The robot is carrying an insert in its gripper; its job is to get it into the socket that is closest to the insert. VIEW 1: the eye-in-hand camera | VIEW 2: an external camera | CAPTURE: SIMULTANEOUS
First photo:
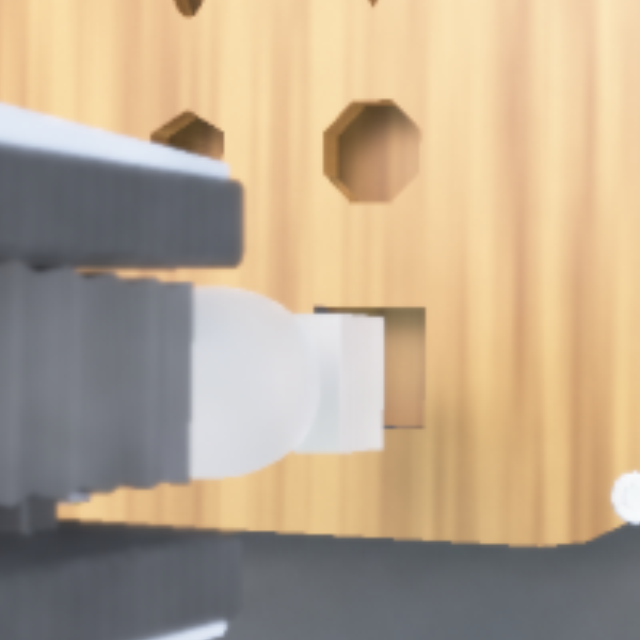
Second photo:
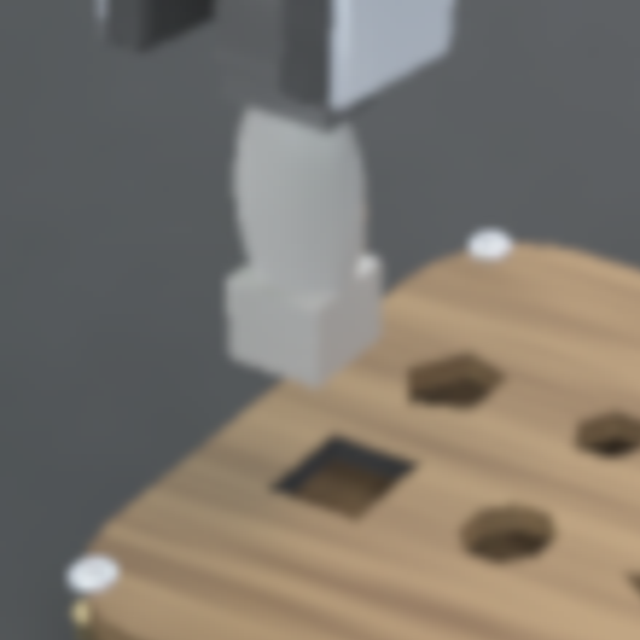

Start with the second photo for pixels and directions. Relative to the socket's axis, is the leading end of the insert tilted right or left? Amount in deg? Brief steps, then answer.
Leading end at (306,348)
30 mm back along its center line: (298,126)
If it were straight, that would be at (290,126)
The difference has a component of 7.4 px right
At about 9.39 px/mm, that's 7.4 / 9.39 = 0.8 mm
Its back end leans asin(0.8 / 30) = 2° that way, so its leading end points left
So: left, 2°
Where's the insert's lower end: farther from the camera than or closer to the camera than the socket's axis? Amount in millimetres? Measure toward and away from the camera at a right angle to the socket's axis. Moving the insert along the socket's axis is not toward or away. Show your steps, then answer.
The second photo: leading end at (306,348), socket at (344,476)
The first photo: leading end at (326,382), socket at (368,367)
Let g be the gap along the axis, d the offset away from the second photo's camera, and s the offset to the right in the second photo
s ≈ -3.2 mm
In the second photo it looks 14.9 mm out along the axis: 0.8 g + 0.59 d = 14.9
In the first photo it looks 1.2 mm across the axis (down is positive): 0.58 d - 0.81 s = 1.2
Solving: g = 20.4 mm, d = -2.4 mm
So: closer, 2.4 mm
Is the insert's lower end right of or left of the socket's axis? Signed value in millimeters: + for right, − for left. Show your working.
Leading end at (306,348), socket at (344,476)
Gap along the axis ≈ 20.3 mm
Pushed straight in, it lands at (317,491)
Its miss has a component of 28.4 px left
Scale that way ≈ 8.87 px/mm
Offset = 28.4 / 8.87 = 3.2 mm
So: -3.2
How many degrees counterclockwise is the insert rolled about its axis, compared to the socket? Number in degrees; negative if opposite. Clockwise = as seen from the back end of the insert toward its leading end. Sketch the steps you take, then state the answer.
Across its leading end, its midline runs from (265,334) to (348,363)
Matched to the socket, that would run from (265,333) to (348,363)
So it's rolled about 0°
So: 0
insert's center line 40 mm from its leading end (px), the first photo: (93,382)
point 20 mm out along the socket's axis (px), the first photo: (289,370)
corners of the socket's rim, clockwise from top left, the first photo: (313,306), (426,307), (424,429), (311,425)
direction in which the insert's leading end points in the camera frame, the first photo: [0.32, 0.04, 0.95]
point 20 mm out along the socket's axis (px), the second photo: (335,336)
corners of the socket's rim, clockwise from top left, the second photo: (265,489), (332,432), (422,463), (356,521)
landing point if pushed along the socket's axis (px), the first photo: (402,377)
